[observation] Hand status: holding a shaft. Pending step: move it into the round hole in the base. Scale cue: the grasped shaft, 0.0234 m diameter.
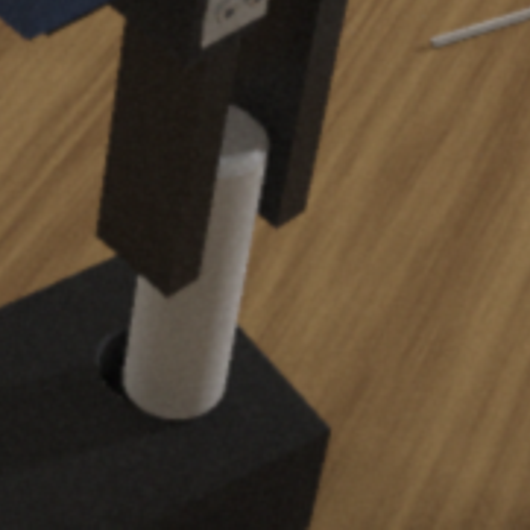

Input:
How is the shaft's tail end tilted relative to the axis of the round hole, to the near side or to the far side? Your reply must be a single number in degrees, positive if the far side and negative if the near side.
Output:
0
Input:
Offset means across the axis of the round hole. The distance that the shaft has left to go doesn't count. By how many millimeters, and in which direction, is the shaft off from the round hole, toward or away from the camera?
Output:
6 mm toward the camera
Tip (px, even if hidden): (173, 385)
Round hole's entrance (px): (151, 362)
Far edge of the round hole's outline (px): (158, 324)
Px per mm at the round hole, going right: 4.3
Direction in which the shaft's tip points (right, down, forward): [-0.20, 0.79, 0.58]
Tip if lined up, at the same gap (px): (151, 362)
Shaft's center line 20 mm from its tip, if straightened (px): (183, 327)
